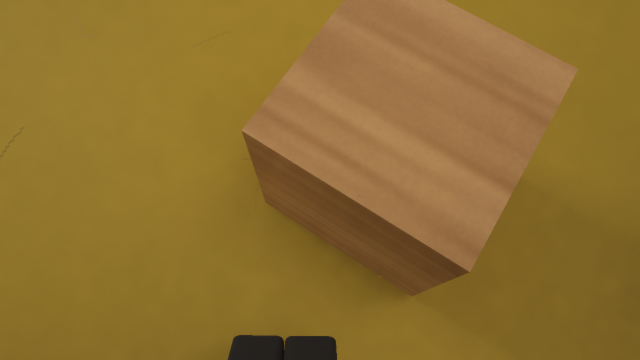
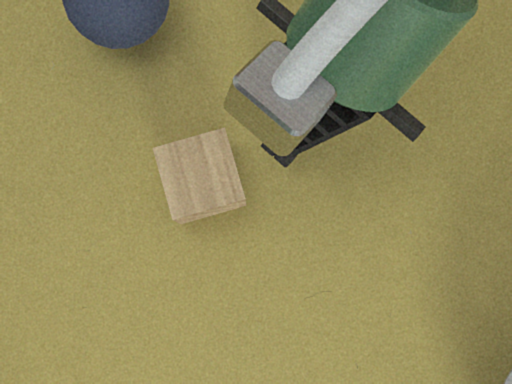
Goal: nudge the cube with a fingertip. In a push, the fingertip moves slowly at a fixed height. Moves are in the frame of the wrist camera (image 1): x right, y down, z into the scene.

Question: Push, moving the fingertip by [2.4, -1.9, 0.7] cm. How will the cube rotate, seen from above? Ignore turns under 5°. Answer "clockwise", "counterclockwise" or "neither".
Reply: counterclockwise

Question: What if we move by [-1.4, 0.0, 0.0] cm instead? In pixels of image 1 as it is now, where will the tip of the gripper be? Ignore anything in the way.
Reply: [214, 355]
